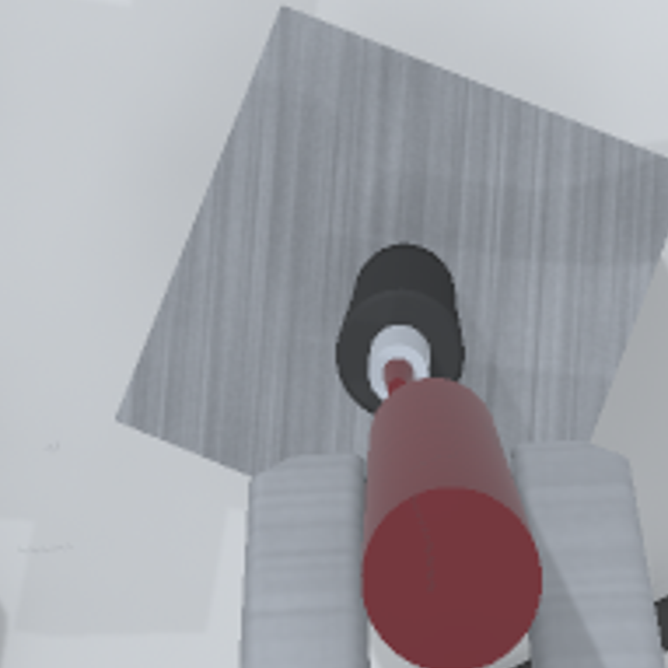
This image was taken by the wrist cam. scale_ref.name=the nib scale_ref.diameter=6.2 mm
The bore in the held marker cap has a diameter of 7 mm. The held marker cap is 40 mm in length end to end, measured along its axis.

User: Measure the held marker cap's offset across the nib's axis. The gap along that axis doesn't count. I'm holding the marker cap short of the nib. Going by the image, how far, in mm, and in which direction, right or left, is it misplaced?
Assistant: 3 mm, right
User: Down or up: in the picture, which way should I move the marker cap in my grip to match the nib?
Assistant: up
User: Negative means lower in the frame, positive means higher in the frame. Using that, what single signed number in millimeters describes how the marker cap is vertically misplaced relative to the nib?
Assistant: -1 mm
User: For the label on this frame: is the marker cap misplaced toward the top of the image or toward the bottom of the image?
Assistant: Bottom
